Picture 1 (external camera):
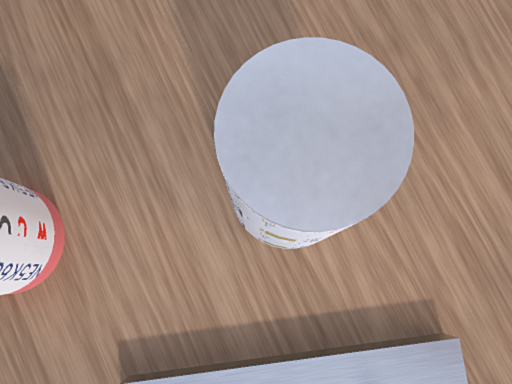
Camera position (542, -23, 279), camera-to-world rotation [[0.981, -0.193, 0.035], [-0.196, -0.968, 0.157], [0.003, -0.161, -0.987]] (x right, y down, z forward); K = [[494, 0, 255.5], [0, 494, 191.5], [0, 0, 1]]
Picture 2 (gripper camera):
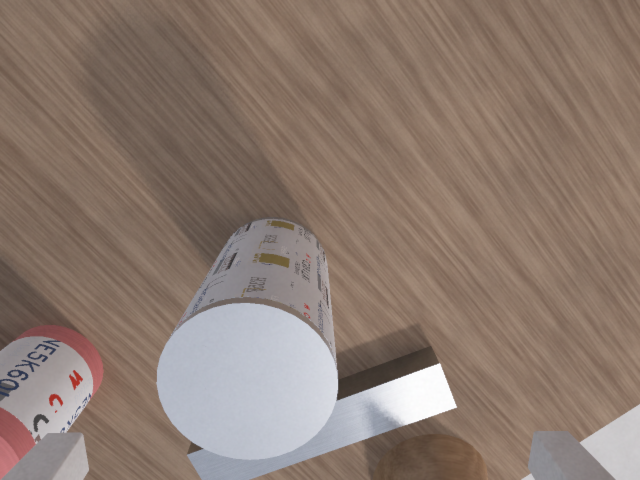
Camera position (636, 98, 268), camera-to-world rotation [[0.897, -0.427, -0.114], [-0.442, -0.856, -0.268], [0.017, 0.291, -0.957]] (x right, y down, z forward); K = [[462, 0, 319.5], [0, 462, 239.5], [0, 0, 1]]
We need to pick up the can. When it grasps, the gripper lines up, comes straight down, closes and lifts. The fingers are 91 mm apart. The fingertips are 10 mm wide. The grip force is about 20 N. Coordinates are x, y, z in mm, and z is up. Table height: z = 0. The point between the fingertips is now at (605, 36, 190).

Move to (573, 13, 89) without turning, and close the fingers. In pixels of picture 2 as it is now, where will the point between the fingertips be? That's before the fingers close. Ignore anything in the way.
(268, 348)

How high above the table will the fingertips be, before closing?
89 mm

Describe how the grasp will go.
It's held firmly, and lifts cleanly.
